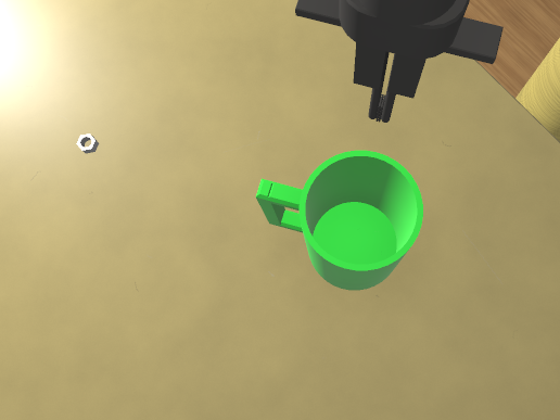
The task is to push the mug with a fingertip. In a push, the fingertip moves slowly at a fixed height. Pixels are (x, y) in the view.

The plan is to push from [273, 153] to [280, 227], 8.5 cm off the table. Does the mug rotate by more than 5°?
Yes.
